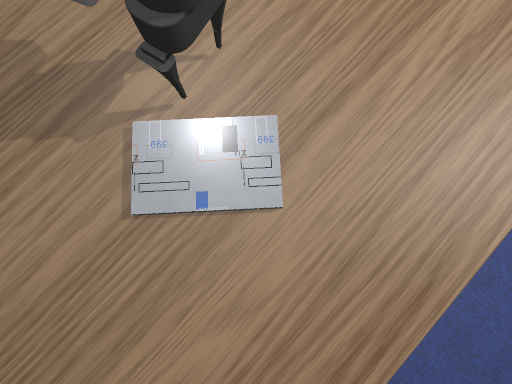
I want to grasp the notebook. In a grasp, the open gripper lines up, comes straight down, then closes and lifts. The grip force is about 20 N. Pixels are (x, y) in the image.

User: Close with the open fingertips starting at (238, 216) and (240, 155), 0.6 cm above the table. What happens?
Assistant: A finger hits the notebook on the way in.
